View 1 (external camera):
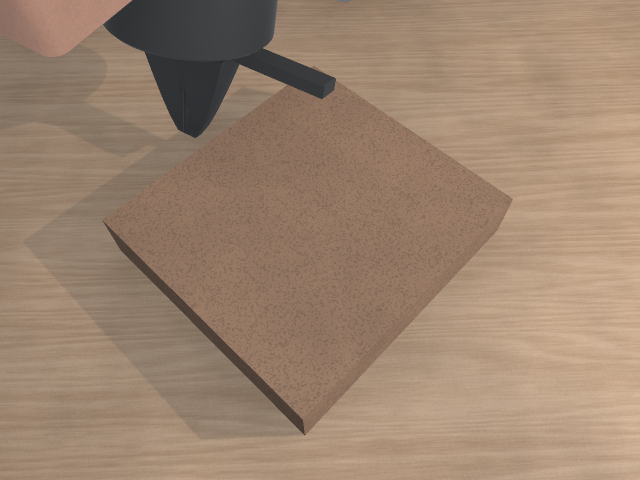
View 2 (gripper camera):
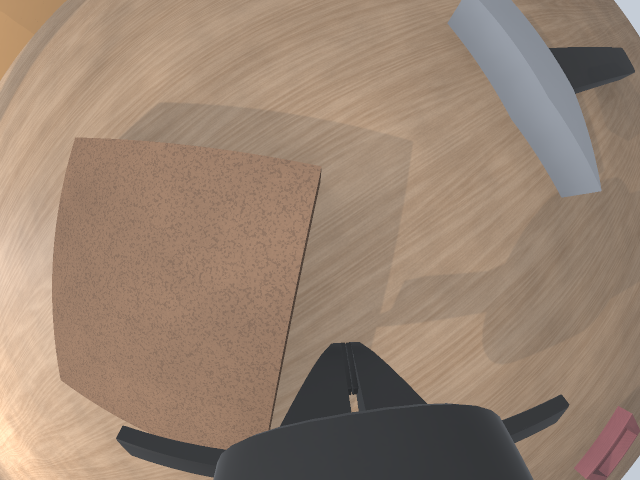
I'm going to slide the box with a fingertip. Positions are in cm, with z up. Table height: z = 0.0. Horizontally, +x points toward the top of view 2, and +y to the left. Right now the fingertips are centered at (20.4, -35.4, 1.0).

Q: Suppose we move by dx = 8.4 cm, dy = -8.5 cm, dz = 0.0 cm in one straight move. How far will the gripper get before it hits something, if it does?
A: All the way

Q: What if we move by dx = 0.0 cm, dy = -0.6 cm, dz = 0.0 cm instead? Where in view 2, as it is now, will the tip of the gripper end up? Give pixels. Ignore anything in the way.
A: (360, 344)

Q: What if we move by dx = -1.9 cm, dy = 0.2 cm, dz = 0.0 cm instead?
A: (338, 386)

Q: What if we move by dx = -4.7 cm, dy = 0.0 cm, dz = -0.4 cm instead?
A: (340, 431)

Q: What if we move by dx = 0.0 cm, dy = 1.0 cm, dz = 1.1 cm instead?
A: (318, 357)
